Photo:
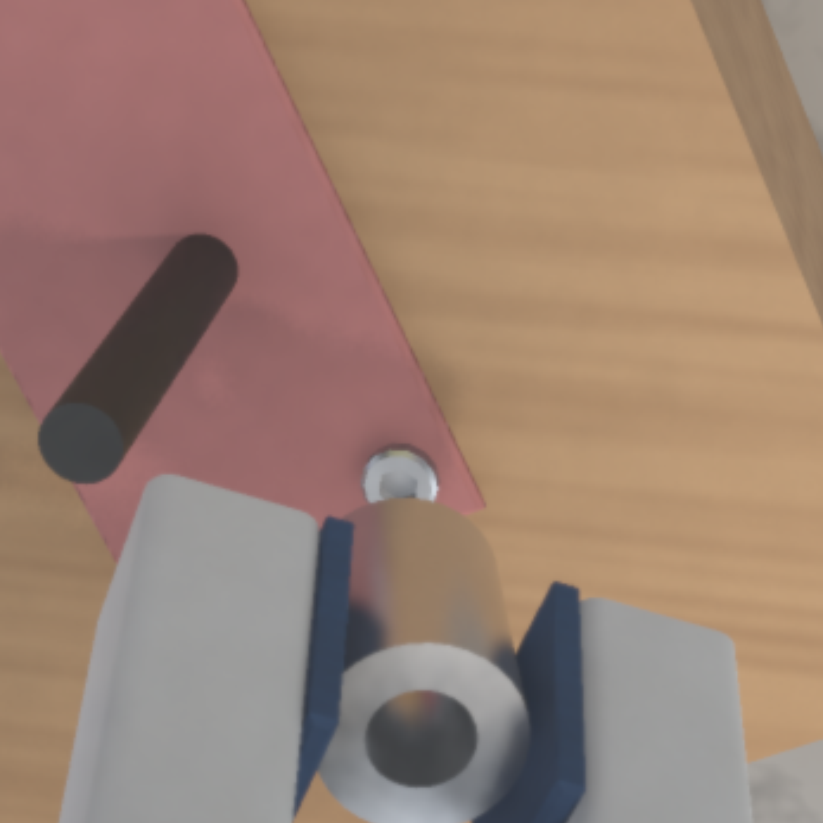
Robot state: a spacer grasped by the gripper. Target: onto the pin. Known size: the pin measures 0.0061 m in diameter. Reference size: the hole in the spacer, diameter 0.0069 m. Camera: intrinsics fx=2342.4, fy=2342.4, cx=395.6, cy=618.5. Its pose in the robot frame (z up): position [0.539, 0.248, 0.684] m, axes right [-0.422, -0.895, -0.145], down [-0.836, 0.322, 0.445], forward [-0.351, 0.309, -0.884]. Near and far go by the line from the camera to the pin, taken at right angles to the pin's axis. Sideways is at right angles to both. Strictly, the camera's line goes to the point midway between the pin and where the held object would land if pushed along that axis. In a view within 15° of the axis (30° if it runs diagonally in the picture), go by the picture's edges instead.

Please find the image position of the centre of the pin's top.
(80, 444)
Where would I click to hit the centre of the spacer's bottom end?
(402, 583)
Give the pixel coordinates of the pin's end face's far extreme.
(64, 479)
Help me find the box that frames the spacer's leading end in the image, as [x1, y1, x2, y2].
[306, 495, 498, 668]
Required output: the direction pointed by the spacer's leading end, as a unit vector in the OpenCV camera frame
[-0.05, -0.46, 0.89]
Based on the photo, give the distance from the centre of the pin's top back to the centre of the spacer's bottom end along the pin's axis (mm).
4 mm
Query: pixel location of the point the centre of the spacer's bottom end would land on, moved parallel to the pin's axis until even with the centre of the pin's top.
(410, 560)
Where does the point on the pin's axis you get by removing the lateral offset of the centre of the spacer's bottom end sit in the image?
(65, 465)
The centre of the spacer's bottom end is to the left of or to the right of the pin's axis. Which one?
Right
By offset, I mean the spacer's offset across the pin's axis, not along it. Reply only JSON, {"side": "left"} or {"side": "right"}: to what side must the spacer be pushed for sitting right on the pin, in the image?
{"side": "left"}
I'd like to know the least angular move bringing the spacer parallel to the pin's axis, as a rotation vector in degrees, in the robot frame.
[-10, 6, 0]
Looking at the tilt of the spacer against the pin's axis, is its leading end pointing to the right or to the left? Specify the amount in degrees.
Left, 11°
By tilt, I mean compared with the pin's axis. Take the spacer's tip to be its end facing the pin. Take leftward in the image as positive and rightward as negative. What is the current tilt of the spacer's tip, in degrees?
11°
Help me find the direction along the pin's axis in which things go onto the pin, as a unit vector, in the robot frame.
[0.00, 0.00, -1.00]
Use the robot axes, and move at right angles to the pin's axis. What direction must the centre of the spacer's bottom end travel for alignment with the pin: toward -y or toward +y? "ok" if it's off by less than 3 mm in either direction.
+y
